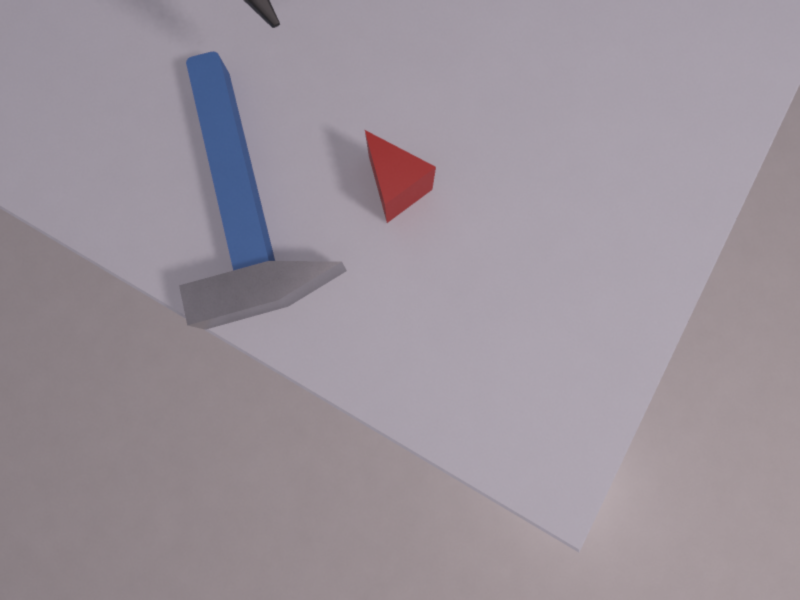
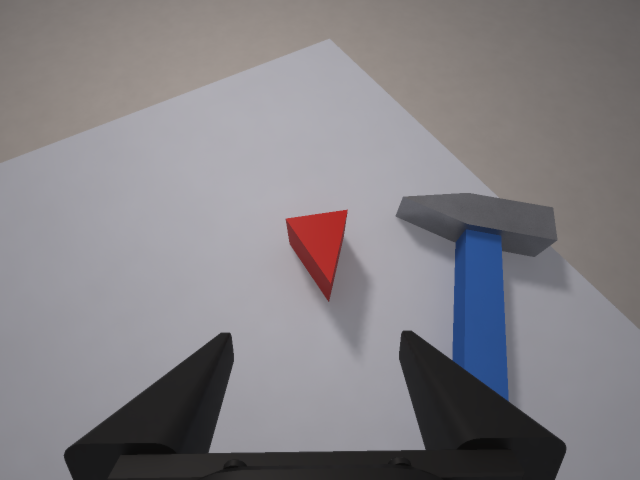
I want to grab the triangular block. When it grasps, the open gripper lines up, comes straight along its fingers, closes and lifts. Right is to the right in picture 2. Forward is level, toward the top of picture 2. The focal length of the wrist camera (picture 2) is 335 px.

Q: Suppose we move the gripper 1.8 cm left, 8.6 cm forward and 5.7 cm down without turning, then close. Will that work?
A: No
